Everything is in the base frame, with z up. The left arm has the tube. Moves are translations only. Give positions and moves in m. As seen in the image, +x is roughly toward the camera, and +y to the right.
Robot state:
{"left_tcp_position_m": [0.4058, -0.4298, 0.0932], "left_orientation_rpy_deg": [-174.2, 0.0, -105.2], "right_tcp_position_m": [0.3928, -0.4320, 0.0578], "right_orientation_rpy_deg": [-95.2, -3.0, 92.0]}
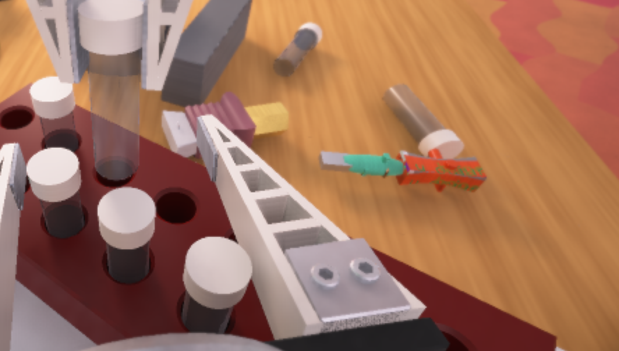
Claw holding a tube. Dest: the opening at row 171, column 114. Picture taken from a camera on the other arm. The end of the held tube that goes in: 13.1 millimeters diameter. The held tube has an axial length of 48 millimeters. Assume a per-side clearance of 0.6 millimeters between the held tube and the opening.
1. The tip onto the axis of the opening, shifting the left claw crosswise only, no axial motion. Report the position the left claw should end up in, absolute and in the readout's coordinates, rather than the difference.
[0.3836, -0.4301, 0.0932]
